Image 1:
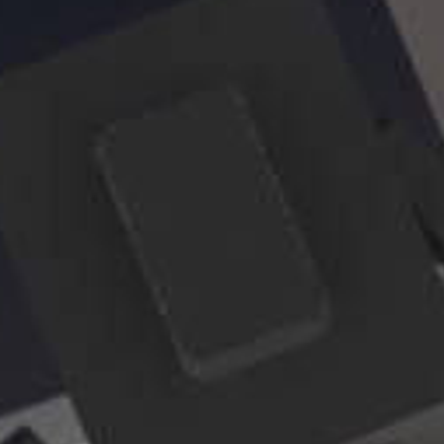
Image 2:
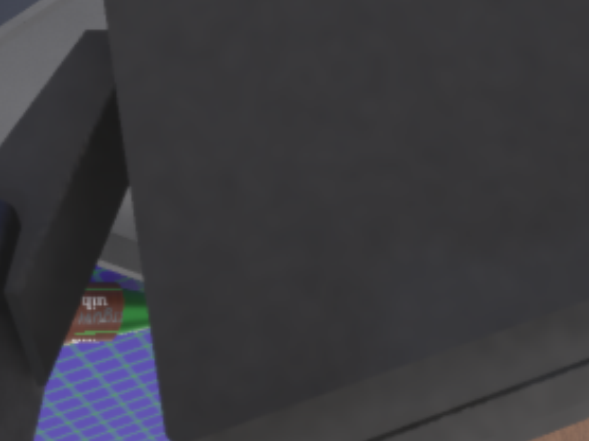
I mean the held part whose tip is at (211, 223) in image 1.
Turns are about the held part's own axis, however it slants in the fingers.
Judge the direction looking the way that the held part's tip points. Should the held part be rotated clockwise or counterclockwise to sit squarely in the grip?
clockwise
